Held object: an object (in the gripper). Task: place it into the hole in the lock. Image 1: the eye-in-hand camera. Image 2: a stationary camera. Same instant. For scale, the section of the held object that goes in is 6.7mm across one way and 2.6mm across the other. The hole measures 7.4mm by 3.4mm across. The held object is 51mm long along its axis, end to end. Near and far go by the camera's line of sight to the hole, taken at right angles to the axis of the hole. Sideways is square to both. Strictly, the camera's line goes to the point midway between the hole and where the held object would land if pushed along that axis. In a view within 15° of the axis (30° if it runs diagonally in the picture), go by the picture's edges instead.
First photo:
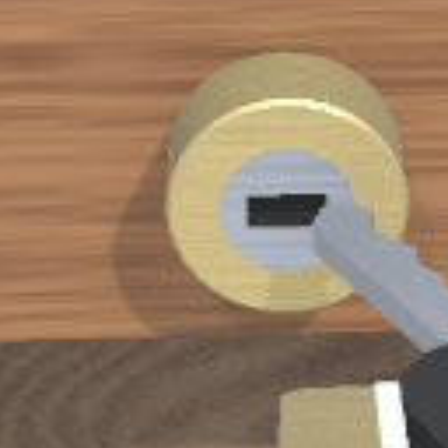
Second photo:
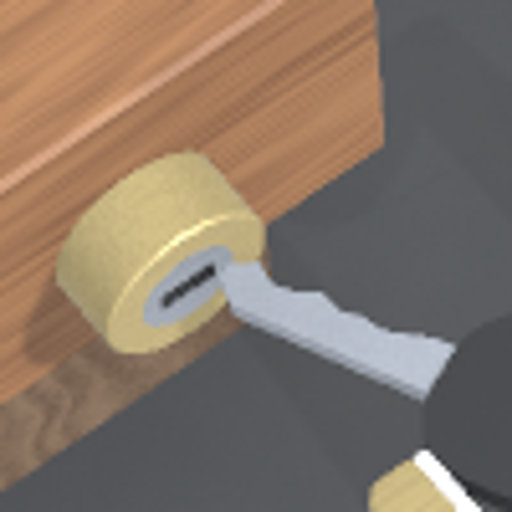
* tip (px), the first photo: (331, 218)
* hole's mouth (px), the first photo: (287, 210)
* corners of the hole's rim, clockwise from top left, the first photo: (246, 195), (327, 193), (327, 225), (247, 227)
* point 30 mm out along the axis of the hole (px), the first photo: (298, 397)
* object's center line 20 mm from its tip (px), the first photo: (435, 306)
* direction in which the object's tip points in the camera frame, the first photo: [-0.39, -0.34, 0.85]
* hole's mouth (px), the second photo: (187, 286)
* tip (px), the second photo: (225, 277)
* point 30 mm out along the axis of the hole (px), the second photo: (346, 472)
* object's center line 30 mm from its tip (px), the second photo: (453, 379)
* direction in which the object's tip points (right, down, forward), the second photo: [-0.83, -0.41, 0.37]
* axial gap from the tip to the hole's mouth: 2 mm
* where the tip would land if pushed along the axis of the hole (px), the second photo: (216, 266)
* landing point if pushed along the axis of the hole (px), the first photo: (330, 208)
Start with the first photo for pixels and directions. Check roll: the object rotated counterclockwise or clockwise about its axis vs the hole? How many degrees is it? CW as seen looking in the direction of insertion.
counterclockwise, 1 degree
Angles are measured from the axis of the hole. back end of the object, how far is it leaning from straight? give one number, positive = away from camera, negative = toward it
-4°
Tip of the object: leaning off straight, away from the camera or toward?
Away
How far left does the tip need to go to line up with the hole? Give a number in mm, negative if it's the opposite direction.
4
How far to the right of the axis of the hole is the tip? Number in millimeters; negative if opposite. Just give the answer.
4
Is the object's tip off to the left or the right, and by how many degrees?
The left, 23°
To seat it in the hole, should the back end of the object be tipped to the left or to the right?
left
